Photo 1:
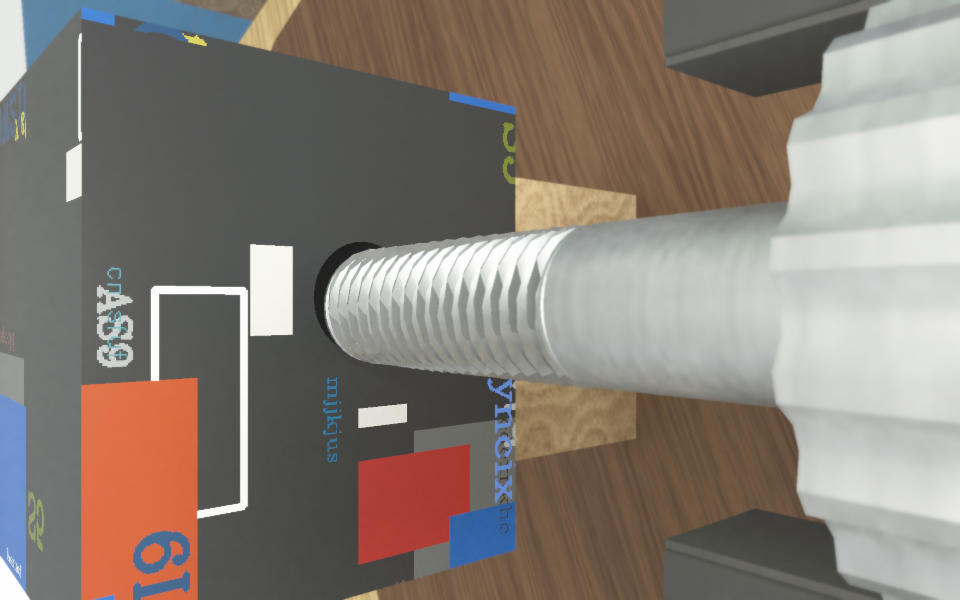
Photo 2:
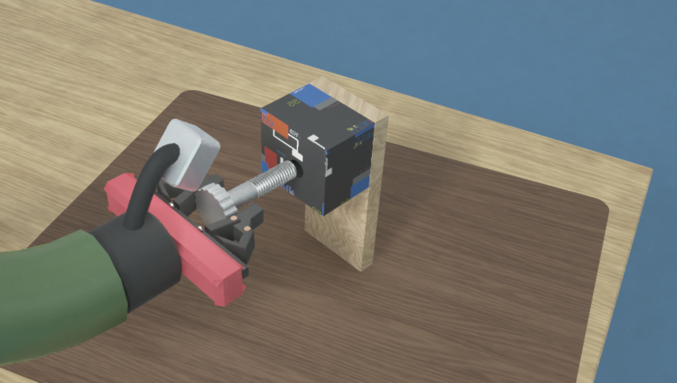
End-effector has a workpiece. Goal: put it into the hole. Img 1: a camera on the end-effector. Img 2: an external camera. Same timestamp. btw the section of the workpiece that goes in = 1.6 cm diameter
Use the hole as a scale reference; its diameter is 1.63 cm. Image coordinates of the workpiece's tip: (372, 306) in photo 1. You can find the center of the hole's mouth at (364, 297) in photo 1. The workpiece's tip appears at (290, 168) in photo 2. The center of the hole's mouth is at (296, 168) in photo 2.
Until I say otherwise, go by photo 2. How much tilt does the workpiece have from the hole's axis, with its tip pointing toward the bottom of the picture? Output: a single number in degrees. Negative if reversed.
1
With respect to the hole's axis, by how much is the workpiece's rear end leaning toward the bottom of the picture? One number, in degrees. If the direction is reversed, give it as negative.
-1
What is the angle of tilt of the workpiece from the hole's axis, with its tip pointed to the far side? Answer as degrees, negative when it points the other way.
2
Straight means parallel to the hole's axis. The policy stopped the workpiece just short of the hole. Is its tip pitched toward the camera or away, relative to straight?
Its tip is pitched away from the camera.
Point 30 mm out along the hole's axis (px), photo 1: (504, 296)
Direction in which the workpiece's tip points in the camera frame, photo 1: [-0.62, 0.01, 0.78]
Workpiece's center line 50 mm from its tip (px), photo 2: (243, 194)
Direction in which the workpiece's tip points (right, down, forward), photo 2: [0.70, -0.41, 0.59]
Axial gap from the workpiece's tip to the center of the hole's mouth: 5.3 mm
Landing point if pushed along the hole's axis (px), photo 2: (295, 166)
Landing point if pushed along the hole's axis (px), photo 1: (352, 306)
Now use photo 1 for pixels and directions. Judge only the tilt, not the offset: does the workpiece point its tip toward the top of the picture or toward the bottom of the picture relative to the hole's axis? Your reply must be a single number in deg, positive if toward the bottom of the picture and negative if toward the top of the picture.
0
